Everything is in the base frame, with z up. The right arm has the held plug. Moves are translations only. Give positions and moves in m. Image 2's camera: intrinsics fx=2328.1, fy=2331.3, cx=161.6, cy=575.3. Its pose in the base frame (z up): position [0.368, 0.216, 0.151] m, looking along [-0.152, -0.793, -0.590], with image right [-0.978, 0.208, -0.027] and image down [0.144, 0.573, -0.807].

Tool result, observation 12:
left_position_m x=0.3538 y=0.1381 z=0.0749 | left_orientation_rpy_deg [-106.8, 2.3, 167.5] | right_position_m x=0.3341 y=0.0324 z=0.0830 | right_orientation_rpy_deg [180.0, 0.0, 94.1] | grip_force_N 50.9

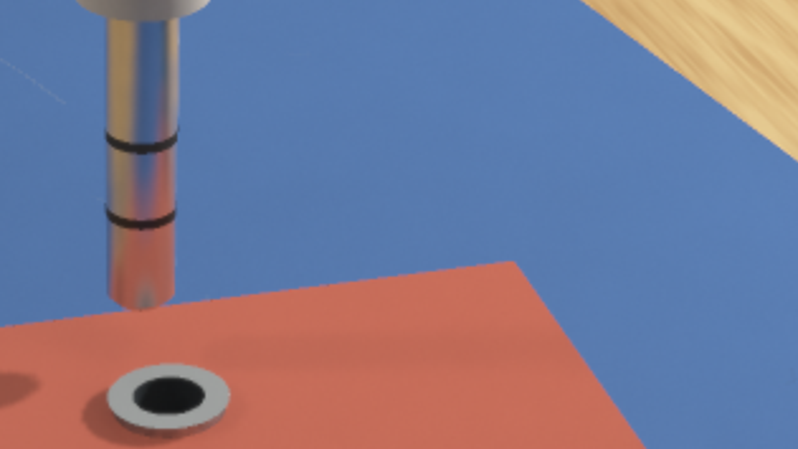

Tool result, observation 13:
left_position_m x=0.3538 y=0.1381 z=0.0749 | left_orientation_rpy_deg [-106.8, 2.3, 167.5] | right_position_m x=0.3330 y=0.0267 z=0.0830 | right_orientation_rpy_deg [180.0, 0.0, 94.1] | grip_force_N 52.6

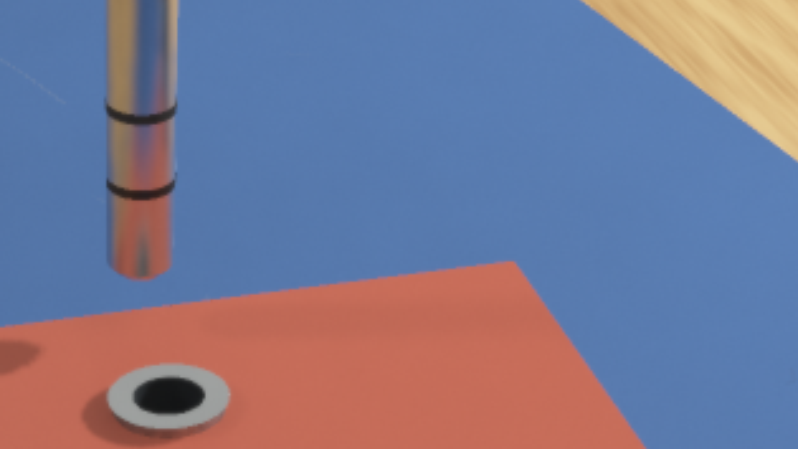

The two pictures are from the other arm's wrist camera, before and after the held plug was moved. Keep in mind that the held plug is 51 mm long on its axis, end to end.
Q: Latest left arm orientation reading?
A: [-106.8, 2.3, 167.5]

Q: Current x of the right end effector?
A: 0.3330 m

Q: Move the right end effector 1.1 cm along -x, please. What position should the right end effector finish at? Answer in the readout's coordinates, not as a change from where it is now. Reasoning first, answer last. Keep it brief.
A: Now at x=0.3330 y=0.0267 z=0.0830
Move by x=-0.0110 y=0.0000 z=0.0000
x: 0.3330 - 0.0110 = 0.3220
y: 0.0267 + 0.0000 = 0.0267
z: 0.0830 + 0.0000 = 0.0830
Answer: x=0.3220 y=0.0267 z=0.0830
